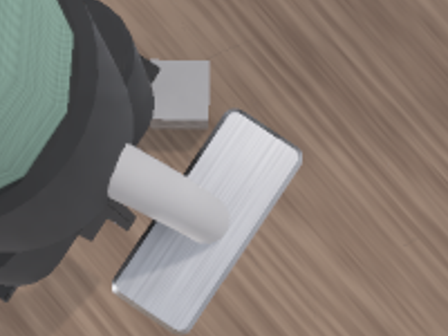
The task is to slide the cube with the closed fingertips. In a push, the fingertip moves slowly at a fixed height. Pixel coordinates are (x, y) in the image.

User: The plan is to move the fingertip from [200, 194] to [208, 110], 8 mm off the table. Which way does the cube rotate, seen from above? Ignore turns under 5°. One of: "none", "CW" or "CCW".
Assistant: CCW
